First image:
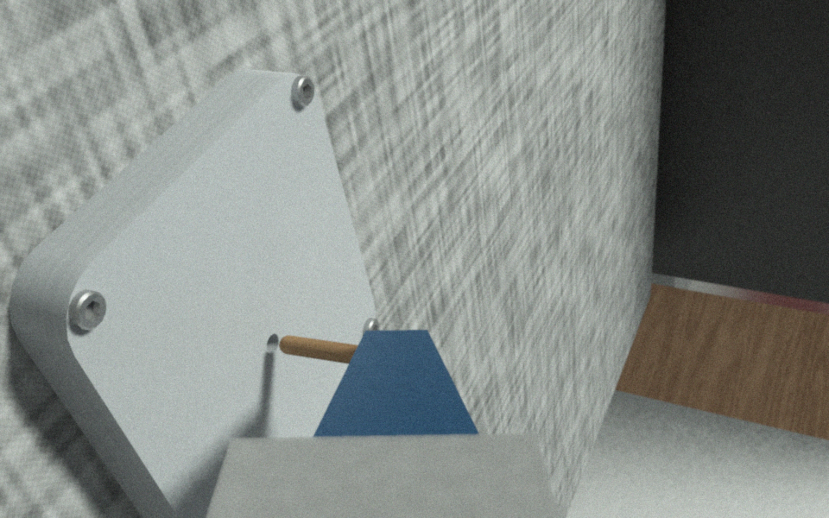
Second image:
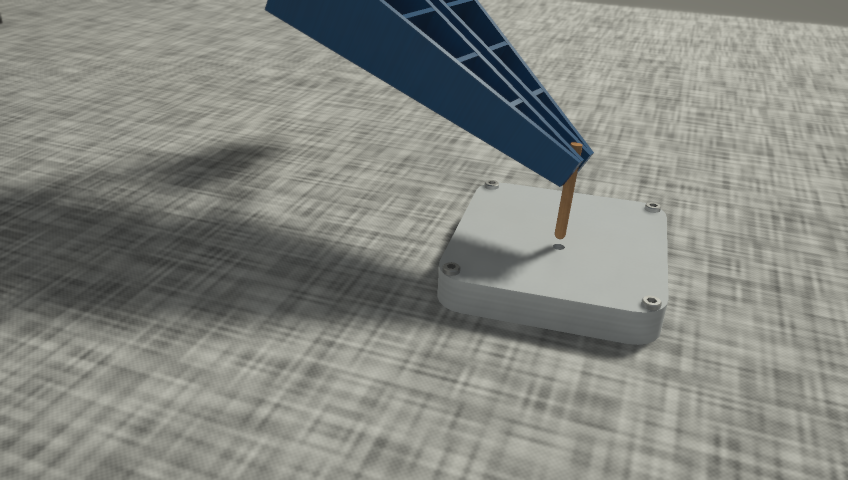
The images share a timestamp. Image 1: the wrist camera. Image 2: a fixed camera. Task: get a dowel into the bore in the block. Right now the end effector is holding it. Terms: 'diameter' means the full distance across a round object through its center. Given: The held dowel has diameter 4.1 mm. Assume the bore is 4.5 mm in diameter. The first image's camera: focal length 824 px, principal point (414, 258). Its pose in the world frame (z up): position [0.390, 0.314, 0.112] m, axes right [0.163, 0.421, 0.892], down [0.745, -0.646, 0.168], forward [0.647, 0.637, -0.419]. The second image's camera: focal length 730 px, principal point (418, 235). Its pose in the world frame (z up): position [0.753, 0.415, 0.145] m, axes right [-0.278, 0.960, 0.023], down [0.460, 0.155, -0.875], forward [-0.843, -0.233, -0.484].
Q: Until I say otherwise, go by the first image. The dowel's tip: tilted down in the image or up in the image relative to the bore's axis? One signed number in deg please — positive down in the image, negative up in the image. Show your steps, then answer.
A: Tip at (281, 343)
10 mm back along its center line: (320, 349)
If it were straight, that would be at (320, 353)
The difference has a component of 4.0 px up in the image
At about 4.81 px/mm, that's 4.0 / 4.81 = 0.8 mm
Its tail end leans asin(0.8 / 10) = 5° that way, so its tip points down in the image
So: 5
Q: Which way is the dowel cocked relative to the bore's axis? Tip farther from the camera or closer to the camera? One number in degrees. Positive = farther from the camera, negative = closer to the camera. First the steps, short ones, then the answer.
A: Tip at (281, 343)
10 mm back along its center line: (320, 349)
If it were straight, that would be at (320, 353)
The difference has a component of 1.1 px closer to the camera
At about 2.37 px/mm, that's 1.1 / 2.37 = 0.5 mm
Its tail end leans asin(0.5 / 10) = 3° that way, so its tip points farther from the camera
So: 3
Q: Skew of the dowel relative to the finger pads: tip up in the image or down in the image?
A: down
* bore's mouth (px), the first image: (272, 343)
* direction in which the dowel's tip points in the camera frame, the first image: [-0.89, -0.08, 0.45]
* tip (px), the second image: (559, 238)
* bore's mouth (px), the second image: (558, 246)
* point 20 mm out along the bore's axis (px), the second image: (565, 197)
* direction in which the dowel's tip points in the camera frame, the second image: [-0.09, 0.90, 0.42]
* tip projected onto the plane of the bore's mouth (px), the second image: (558, 245)
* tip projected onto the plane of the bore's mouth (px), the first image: (270, 341)
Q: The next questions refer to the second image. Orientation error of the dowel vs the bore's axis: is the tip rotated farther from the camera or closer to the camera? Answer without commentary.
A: closer
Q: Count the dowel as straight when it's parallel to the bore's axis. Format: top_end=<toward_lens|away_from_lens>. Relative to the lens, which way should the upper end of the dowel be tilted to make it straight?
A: top_end=toward_lens
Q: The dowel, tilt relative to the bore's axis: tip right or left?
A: left
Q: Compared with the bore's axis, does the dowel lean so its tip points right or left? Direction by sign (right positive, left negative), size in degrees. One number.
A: -3
